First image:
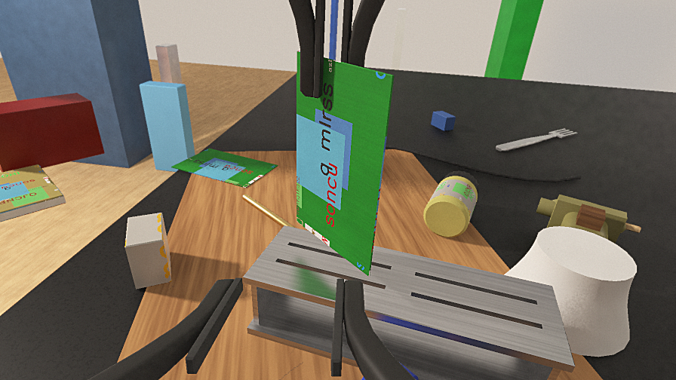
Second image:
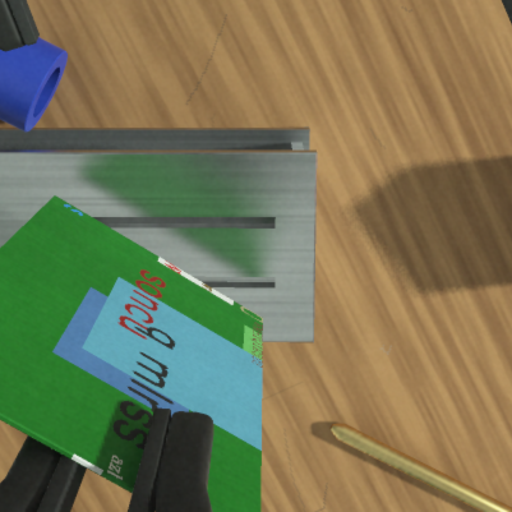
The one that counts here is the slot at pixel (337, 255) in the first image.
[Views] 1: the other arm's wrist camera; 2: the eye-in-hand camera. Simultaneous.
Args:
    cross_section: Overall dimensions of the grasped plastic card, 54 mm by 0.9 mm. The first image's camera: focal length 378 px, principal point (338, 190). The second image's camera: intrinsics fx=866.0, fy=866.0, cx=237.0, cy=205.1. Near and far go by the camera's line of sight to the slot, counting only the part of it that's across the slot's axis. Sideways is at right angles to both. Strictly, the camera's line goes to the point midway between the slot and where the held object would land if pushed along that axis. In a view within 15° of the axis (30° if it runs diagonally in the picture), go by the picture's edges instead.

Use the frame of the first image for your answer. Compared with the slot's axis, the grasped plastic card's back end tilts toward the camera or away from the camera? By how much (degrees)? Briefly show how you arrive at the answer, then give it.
If it were straight, the grasped plastic card would be seen about 53° from end-on
It's seen about 53° from end-on
Its back end leans 53 - 53 = 0°
Final answer: 0°
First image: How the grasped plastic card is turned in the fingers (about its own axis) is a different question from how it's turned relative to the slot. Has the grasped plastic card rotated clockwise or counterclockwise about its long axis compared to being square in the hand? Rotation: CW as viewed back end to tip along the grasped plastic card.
clockwise
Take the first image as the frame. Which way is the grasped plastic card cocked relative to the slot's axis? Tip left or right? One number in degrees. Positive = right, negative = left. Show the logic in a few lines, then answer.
Tip at (329, 246)
50 mm back along its center line: (334, 150)
If it were straight, that would be at (334, 150)
The difference has a component of 0.0 px left
At about 2.38 px/mm, that's 0.0 / 2.38 = 0.0 mm
Its back end leans asin(0.0 / 50) = 0° that way
Final answer: 0
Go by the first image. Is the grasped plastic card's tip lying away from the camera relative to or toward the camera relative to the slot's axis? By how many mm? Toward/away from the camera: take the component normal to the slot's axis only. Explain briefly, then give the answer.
The first image: tip at (329, 246), slot at (337, 255)
The second image: tip at (159, 258), slot at (158, 281)
Let g be the gap along the axis, d the offset away from the first image's camera, and s the offset to the right in the first image
s ≈ -4.4 mm
In the first image it looks 4.0 mm out along the axis: 0.79 g + 0.62 d + 0.01 s = 4.0
In the second image it looks -1.7 mm across the axis (right is positive): 0.59 d - 0.81 s = -1.7
Solving: g = 12.1 mm, d = -8.9 mm
Final answer: toward, 8.9 mm
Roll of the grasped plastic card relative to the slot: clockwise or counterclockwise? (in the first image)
clockwise
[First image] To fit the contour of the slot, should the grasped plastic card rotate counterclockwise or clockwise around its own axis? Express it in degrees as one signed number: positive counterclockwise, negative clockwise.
32
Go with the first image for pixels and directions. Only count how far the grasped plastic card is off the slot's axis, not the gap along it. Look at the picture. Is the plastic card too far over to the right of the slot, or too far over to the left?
left
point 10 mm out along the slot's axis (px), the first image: (339, 239)
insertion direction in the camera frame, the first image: [-0.05, 0.88, 0.47]
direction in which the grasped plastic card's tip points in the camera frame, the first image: [-0.05, 0.88, 0.47]
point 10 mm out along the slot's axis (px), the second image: (153, 296)
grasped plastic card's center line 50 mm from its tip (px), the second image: (123, 348)
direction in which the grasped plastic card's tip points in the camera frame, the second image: [0.03, -0.24, 0.97]
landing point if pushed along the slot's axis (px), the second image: (165, 243)
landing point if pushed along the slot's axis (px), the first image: (328, 265)
